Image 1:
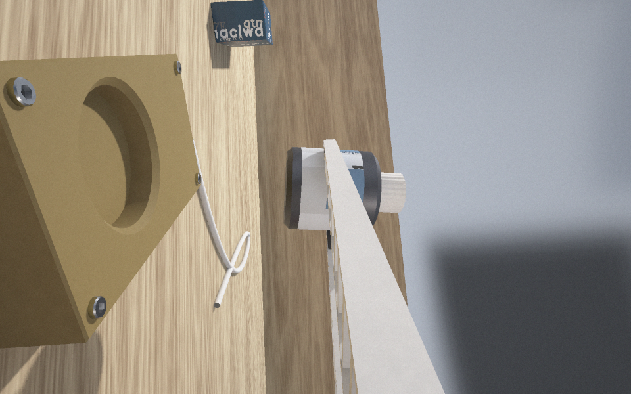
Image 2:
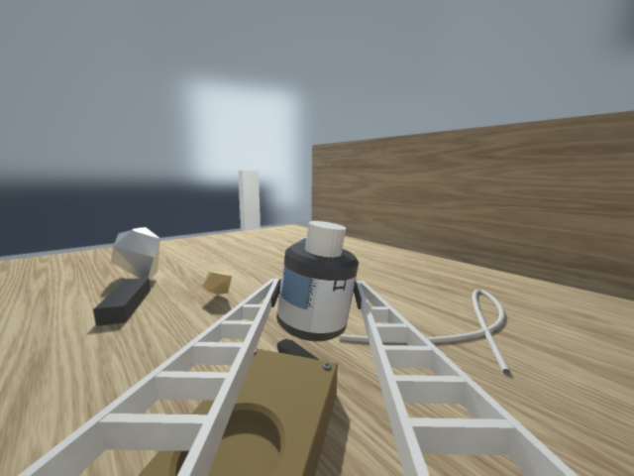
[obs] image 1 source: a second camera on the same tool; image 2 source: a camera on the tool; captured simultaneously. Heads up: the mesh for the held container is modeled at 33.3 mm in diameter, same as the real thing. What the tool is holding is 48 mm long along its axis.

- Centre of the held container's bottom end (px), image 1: (285, 187)
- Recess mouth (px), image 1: (127, 157)
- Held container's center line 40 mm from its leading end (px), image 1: (381, 192)
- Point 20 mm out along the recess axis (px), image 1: (196, 153)
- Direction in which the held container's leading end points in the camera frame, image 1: [-0.99, -0.05, -0.11]
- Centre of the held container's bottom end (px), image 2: (311, 323)
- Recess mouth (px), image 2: (231, 446)
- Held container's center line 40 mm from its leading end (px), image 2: (324, 242)
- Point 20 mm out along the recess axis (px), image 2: (228, 407)
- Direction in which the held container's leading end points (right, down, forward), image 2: [-0.16, 0.96, 0.21]
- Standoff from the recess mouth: 43.3 mm
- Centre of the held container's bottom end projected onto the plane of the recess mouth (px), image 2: (310, 399)
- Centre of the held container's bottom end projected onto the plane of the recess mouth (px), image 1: (178, 193)

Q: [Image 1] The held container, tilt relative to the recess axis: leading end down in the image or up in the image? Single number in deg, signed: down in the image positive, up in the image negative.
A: -6

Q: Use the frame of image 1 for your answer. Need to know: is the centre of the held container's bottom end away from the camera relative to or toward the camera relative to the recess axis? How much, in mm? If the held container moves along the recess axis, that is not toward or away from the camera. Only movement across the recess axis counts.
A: Away, 38.6 mm

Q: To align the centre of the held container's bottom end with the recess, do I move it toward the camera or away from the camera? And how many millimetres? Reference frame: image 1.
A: Toward, 38.6 mm

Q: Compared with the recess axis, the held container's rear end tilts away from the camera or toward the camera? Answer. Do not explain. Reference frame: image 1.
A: Away

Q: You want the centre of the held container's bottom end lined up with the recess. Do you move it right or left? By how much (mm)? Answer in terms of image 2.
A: Left, 36.4 mm
